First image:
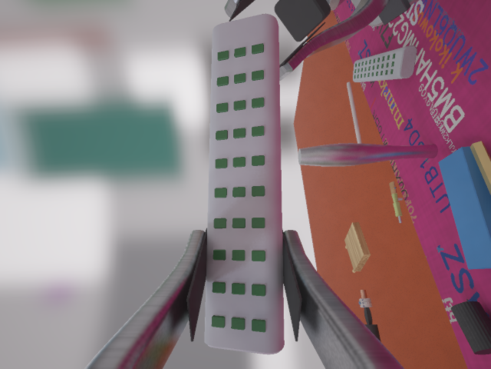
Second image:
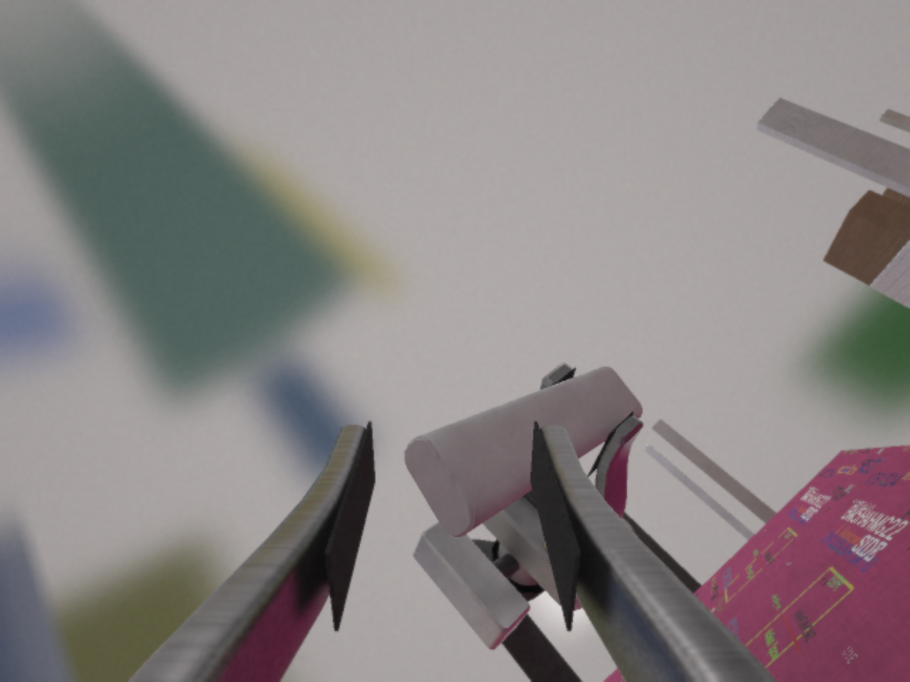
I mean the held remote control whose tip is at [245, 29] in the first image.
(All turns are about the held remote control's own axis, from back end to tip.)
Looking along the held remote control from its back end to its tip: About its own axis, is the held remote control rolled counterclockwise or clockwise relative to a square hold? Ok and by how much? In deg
counterclockwise, 16°
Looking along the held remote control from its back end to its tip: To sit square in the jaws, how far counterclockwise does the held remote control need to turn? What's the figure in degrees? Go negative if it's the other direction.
-16
